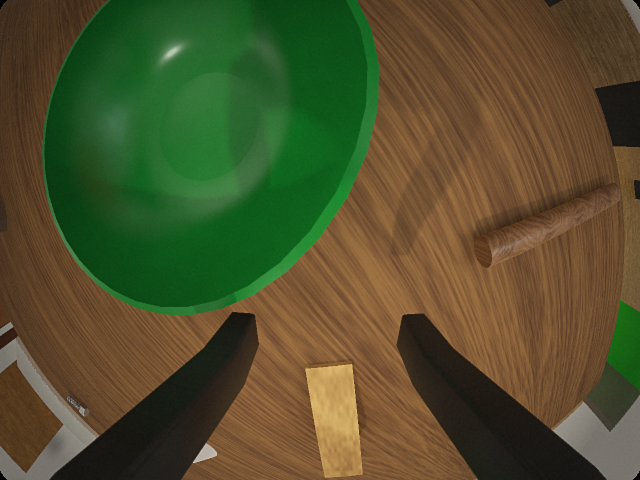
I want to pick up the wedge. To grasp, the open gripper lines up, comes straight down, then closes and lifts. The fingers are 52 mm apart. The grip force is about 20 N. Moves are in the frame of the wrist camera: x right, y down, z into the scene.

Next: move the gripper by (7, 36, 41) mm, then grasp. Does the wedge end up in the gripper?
No

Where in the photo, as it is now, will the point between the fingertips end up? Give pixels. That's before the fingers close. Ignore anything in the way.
(337, 364)

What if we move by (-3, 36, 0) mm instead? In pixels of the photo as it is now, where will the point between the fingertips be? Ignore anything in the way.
(319, 410)

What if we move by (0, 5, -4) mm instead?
(329, 350)

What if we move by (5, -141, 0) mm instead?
(337, 15)

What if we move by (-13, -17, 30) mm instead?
(299, 274)
